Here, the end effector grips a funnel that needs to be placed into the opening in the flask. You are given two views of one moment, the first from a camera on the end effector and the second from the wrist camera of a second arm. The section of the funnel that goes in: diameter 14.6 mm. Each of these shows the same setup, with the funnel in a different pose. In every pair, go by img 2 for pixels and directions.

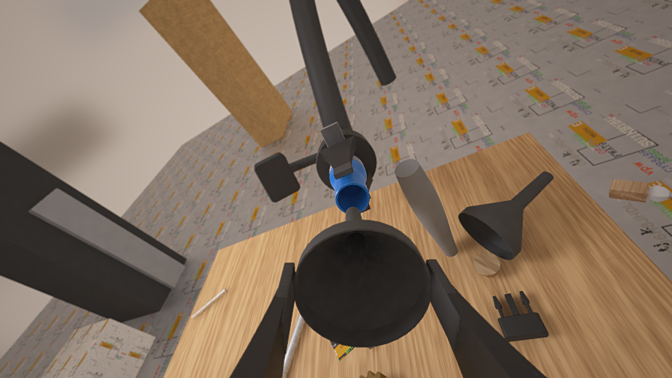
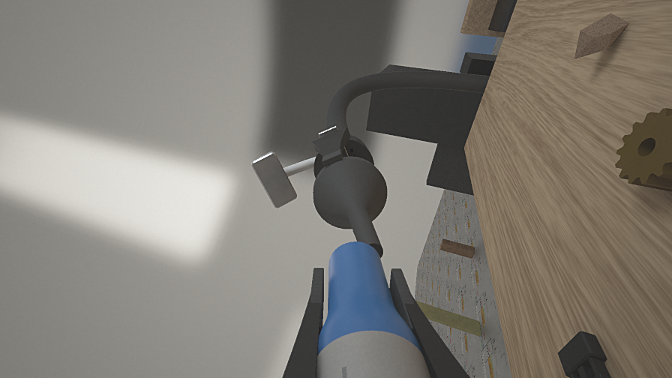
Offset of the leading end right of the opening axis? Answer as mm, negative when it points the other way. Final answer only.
10.5
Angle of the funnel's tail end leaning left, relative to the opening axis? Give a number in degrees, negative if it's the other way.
4.3
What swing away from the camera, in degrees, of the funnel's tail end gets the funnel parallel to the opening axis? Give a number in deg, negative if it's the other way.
1.3
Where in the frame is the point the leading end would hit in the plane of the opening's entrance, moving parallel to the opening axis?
[373, 257]

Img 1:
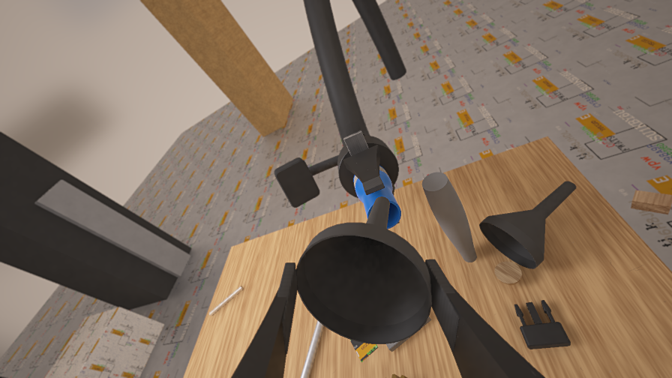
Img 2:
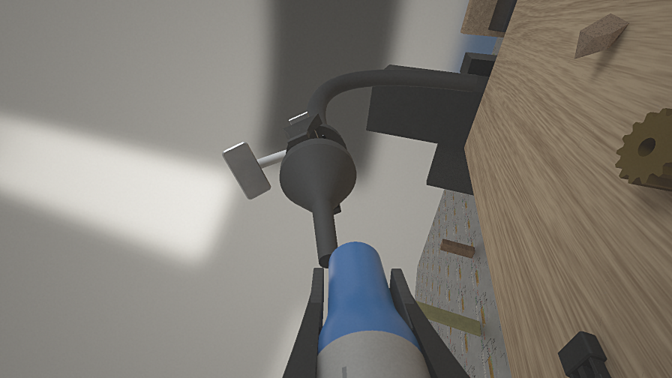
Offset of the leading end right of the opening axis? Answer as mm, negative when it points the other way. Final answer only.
-13.8
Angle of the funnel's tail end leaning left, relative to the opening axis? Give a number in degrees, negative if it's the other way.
5.6
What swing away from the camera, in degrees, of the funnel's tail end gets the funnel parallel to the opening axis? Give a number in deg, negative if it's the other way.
15.6
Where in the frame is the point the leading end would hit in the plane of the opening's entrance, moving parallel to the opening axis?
[329, 267]

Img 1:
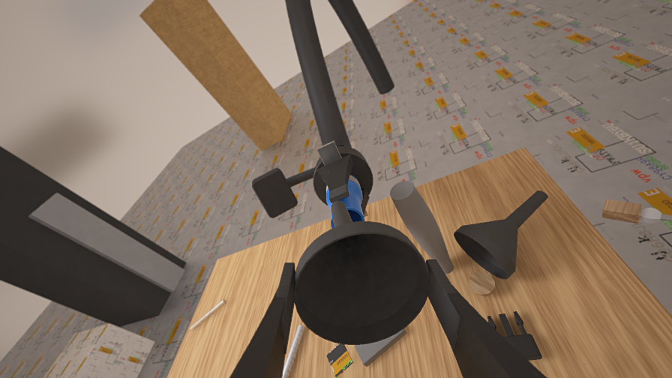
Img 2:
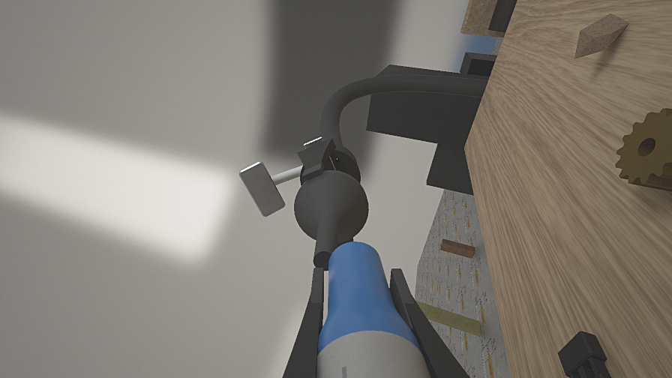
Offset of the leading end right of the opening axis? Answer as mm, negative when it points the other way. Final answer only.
-16.2
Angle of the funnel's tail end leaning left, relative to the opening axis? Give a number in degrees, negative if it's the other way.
-2.0
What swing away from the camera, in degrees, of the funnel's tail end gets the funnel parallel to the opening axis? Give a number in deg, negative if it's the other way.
-4.9
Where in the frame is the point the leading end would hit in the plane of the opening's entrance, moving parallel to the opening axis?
[324, 262]

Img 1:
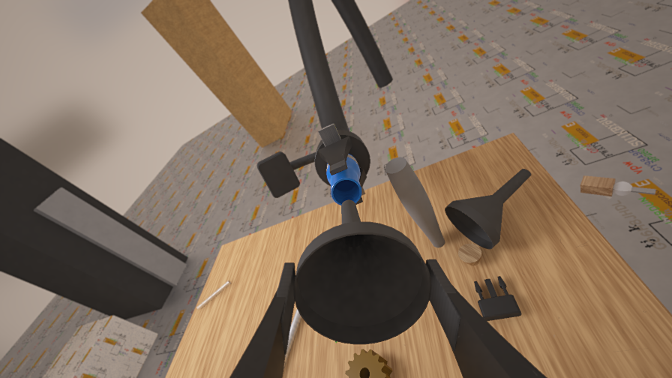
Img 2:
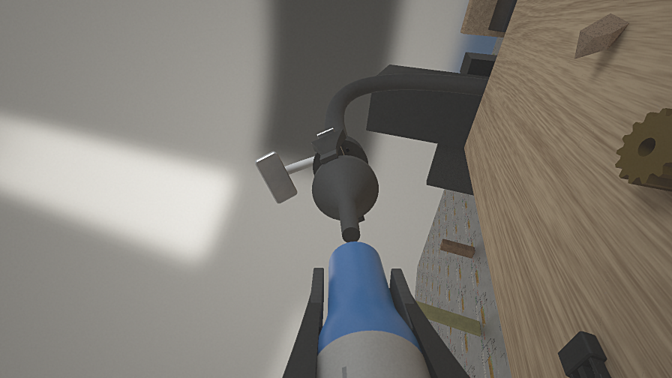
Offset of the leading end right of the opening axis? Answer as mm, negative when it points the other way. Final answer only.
0.0
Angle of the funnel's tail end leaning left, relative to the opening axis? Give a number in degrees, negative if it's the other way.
0.0
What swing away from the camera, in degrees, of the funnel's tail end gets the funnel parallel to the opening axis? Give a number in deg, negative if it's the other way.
0.0
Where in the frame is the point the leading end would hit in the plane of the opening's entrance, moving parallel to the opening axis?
[354, 264]

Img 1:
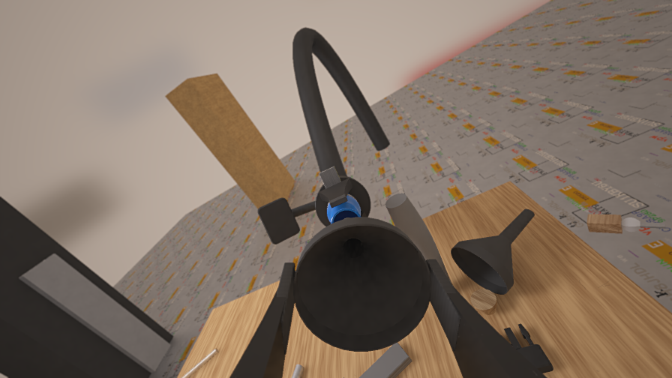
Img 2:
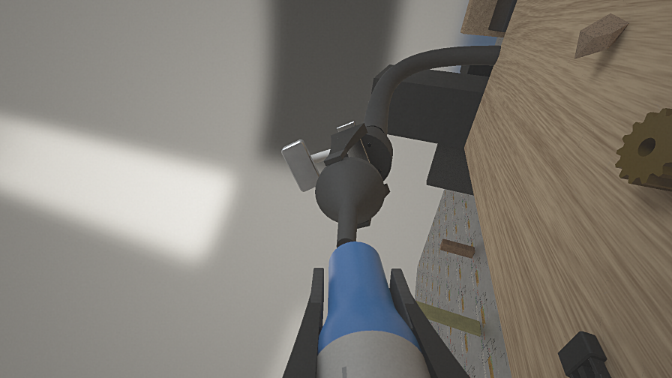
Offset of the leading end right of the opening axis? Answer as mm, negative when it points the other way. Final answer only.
-3.8
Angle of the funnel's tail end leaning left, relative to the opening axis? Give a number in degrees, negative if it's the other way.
-4.9
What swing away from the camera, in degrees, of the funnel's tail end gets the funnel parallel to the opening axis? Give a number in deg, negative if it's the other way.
1.1
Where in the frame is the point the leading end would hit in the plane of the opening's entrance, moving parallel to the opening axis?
[347, 266]

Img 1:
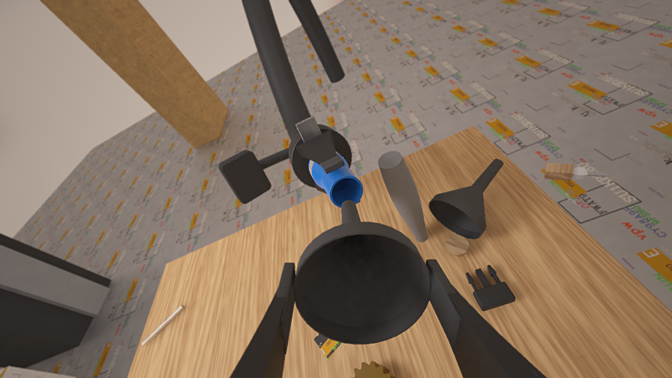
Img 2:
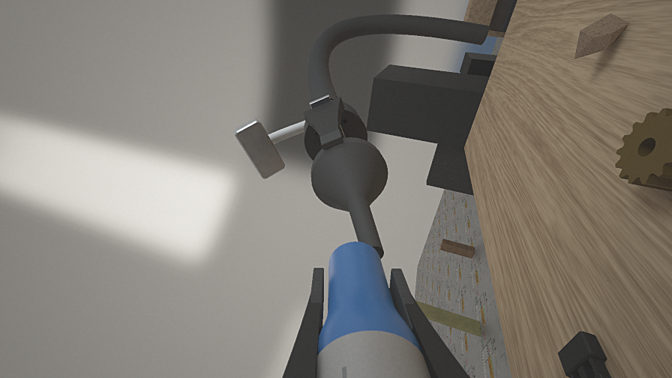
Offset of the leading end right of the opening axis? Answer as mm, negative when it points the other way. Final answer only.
10.7
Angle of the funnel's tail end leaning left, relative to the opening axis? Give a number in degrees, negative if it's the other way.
3.0
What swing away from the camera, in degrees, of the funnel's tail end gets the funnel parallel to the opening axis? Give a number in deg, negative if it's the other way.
12.5
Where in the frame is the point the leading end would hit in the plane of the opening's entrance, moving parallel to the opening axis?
[374, 258]
